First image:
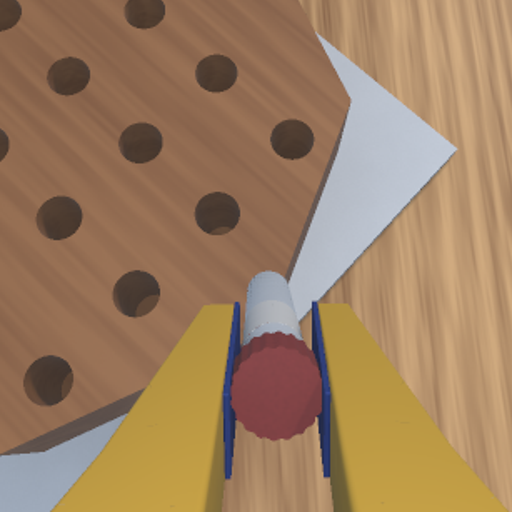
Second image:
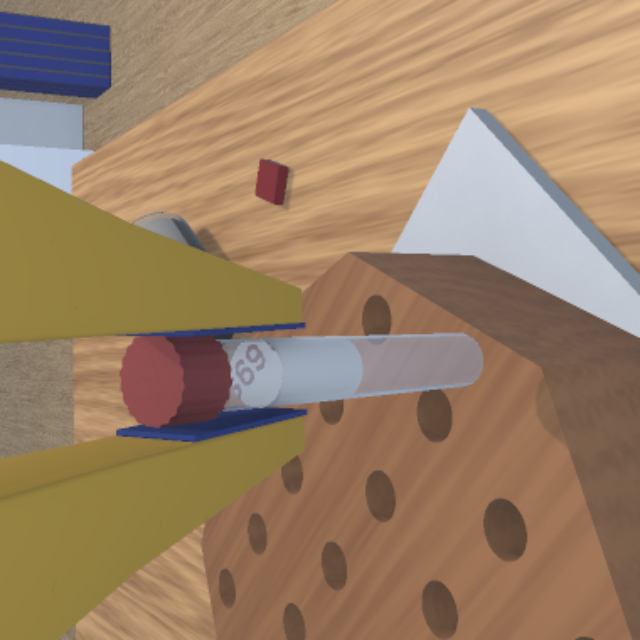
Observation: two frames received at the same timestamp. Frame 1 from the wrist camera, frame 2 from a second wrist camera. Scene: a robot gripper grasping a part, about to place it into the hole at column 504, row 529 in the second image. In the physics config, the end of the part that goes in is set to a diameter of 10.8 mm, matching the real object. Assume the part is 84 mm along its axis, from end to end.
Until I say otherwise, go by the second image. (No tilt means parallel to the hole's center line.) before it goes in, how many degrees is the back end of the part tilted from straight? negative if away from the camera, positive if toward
+20°
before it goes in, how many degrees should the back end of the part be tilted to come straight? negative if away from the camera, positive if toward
-20°
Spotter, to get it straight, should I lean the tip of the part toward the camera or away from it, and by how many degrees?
Toward the camera, 20°
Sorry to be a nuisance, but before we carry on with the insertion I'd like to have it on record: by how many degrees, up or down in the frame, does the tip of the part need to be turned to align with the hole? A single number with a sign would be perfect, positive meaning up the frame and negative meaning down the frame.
-3°
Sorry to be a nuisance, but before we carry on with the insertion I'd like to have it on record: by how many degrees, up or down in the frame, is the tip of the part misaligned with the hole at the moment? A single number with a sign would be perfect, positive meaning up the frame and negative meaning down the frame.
+3°
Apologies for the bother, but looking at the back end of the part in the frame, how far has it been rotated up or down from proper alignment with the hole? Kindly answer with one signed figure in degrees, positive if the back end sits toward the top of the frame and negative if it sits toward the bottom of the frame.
-3°
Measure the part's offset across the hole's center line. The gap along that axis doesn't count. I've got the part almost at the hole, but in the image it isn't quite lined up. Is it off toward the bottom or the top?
top
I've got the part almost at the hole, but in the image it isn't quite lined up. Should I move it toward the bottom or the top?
bottom
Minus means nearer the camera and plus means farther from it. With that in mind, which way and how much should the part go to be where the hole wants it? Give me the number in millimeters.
+9 mm
